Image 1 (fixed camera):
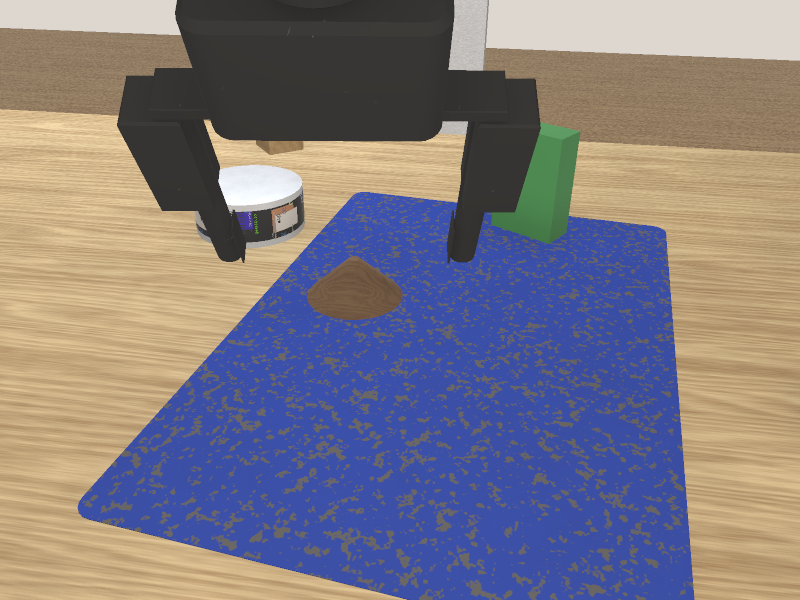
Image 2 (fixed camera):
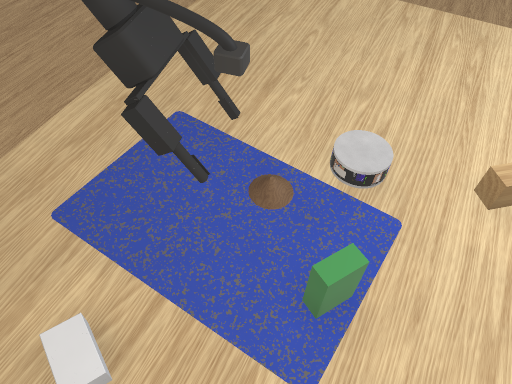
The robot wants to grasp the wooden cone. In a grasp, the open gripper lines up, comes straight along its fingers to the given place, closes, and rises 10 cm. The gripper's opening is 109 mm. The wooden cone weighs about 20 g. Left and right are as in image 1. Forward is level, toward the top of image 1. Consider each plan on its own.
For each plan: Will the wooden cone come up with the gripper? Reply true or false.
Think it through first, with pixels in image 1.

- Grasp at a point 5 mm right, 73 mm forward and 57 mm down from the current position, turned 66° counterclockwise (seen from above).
Open fingertips: [324, 319] and [395, 247]
Their height above the table: 11 mm
Way in: clear.
The fingers overlap it by 12 mm from their tips.
They meet a corner or a slope.
That's too steep for friction to hold.
Answer: false

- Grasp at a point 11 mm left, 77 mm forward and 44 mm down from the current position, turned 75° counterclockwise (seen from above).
Open fingertips: [310, 300] and [362, 227]
Their height above the table: 23 mm
Way in: clear.
The fingers overlap it by 9 mm from their tips.
They meet a corner or a slope.
That's too steep for friction to hold.
Answer: false
